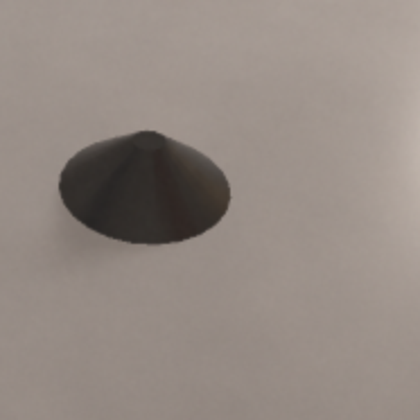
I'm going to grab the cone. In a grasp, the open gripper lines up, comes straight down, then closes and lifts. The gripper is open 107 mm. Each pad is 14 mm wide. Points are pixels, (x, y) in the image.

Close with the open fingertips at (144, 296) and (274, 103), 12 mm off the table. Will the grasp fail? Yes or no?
Yes
